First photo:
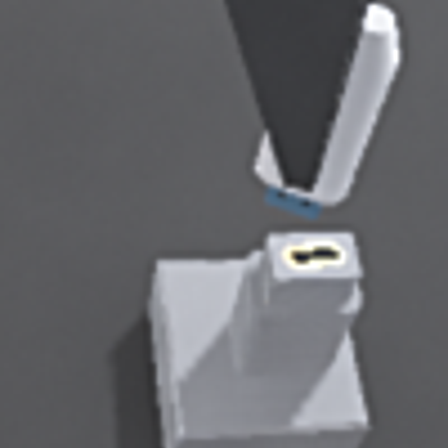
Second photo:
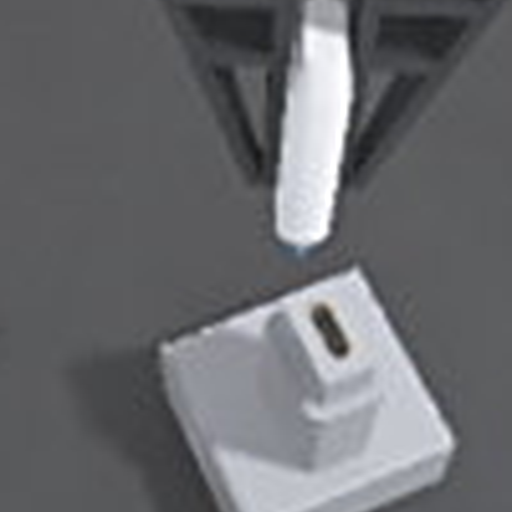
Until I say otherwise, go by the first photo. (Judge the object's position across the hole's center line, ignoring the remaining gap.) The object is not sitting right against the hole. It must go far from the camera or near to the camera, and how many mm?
Far from the camera, by 5.7 mm.
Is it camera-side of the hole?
Yes.
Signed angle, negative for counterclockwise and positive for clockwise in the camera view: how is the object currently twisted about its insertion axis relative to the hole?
26°
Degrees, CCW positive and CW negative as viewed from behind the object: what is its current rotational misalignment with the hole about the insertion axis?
-26°
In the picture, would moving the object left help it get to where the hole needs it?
No
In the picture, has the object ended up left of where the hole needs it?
Yes
